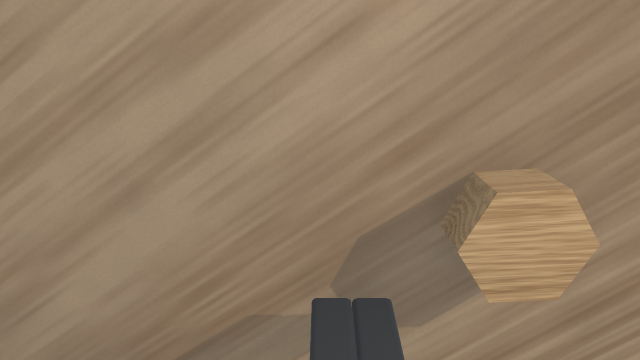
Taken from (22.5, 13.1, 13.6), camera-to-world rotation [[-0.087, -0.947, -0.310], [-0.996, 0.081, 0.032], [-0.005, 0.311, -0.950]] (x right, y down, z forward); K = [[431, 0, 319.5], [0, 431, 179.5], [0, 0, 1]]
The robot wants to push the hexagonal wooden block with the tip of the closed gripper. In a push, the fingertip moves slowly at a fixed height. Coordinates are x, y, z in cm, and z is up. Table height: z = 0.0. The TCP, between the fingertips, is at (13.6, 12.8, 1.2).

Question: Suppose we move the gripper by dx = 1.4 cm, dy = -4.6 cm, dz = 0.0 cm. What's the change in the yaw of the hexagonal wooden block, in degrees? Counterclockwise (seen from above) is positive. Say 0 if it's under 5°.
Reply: 27
